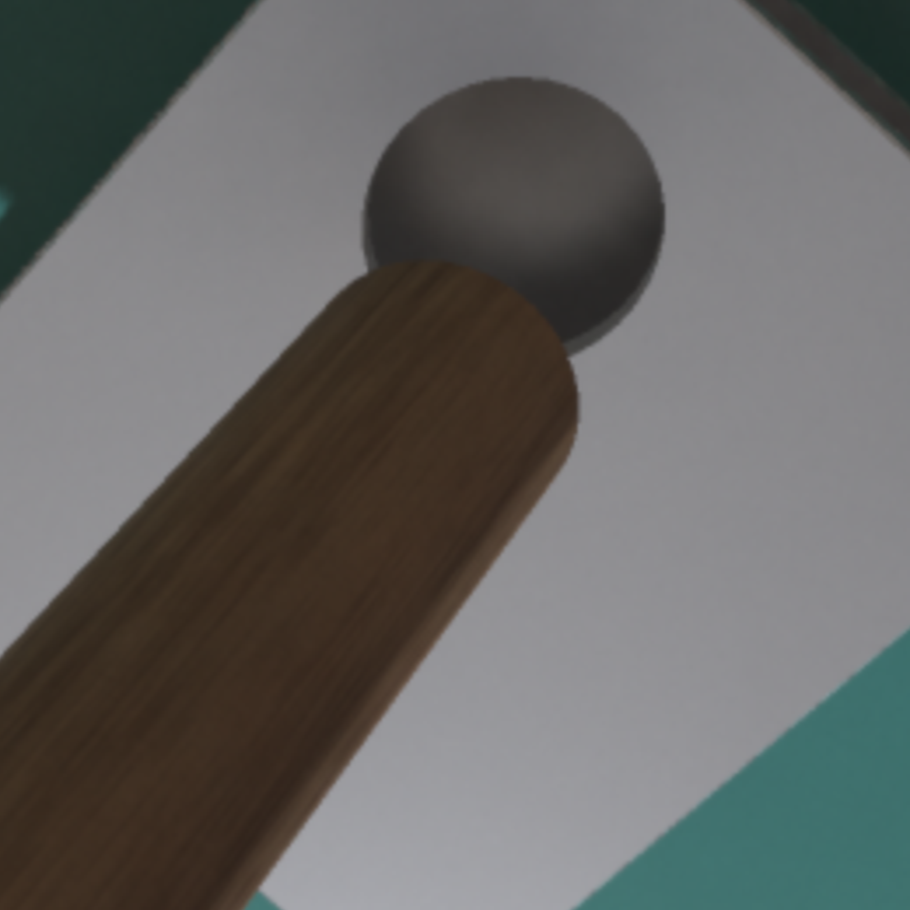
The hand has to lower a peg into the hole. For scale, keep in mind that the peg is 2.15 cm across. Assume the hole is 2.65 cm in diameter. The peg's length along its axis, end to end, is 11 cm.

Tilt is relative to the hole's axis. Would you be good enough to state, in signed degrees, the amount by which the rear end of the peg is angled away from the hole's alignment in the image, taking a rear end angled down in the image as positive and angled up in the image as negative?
+11°

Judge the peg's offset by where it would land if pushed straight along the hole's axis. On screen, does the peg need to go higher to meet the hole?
Yes

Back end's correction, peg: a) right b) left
a

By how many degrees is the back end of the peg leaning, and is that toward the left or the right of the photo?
15°, toward the left.

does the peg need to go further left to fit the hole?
no

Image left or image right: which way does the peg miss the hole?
Image left
